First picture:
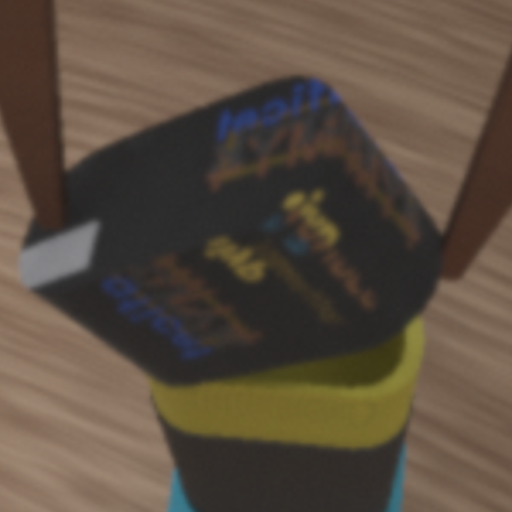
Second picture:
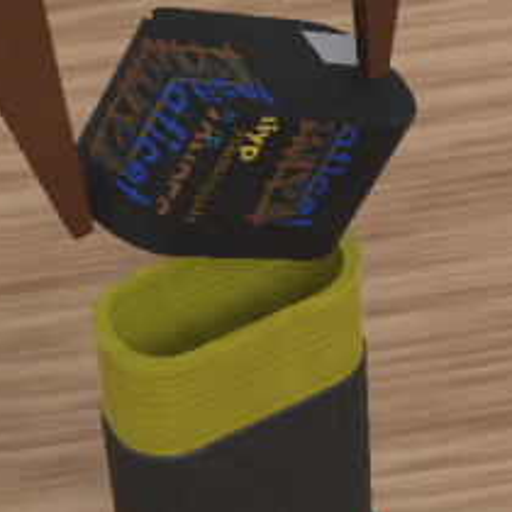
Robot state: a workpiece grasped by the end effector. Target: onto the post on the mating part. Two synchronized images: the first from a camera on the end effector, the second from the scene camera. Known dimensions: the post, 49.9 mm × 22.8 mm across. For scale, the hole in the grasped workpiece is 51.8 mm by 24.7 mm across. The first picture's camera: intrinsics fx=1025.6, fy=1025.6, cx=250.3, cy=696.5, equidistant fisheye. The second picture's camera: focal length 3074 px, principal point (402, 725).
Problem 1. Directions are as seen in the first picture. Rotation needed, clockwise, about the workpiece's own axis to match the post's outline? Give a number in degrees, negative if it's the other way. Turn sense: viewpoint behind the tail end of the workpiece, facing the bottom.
0
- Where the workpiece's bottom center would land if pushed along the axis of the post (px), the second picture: (209, 277)
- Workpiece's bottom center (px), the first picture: (282, 296)
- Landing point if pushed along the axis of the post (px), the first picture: (284, 347)
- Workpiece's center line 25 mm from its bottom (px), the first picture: (185, 204)
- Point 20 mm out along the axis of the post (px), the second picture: (219, 204)
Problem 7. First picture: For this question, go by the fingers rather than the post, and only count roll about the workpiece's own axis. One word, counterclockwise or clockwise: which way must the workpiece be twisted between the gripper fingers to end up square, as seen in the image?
counterclockwise
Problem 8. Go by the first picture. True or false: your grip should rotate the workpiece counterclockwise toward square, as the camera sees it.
True
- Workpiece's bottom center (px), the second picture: (203, 205)
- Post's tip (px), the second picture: (226, 286)
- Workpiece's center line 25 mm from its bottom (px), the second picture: (269, 90)
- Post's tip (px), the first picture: (278, 329)
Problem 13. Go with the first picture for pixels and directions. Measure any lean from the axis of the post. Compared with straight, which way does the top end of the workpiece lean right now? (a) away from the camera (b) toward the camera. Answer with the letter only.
a
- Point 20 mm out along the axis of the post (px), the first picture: (274, 269)
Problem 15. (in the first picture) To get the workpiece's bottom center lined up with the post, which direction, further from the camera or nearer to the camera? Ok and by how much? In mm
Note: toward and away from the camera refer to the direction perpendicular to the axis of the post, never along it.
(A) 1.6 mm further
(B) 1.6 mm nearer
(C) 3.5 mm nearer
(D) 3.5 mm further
D
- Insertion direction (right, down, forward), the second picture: [0.01, 0.58, 0.82]
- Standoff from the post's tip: 17.7 mm
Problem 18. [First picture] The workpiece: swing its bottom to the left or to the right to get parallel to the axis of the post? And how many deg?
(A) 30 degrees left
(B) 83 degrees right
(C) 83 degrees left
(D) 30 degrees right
A
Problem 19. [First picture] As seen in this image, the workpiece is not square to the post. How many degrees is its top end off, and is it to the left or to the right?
30 degrees, to the left
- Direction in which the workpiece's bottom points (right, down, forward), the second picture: [-0.47, 0.66, 0.58]
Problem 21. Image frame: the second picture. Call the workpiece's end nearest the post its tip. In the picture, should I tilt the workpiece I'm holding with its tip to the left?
No
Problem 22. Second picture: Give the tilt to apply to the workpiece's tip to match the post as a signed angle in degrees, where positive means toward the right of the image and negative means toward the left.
+30°
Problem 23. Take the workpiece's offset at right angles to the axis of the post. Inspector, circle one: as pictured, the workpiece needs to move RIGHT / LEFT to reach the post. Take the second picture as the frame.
Right
